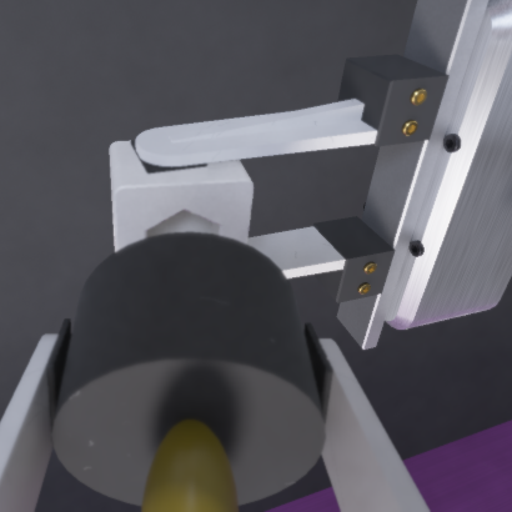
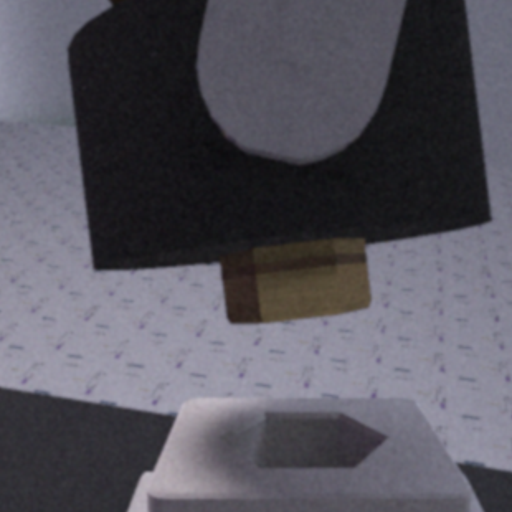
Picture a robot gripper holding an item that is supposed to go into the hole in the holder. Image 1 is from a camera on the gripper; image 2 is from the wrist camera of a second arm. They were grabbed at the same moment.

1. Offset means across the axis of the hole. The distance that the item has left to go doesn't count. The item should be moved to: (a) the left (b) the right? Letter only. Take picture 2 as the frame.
b
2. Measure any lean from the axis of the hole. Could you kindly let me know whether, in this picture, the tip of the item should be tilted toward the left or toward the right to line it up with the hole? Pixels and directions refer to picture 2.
The tip should be tilted toward the left.
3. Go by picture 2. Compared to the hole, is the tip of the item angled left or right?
Right.
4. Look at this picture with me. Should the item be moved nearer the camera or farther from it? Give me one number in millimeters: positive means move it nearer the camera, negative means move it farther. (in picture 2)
+1.8 mm
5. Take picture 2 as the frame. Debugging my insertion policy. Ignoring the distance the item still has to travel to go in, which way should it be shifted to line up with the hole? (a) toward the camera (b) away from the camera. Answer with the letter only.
a
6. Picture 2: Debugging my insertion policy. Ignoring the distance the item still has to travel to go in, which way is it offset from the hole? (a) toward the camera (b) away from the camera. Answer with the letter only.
b
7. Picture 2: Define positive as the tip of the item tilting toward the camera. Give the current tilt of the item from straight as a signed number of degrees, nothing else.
9
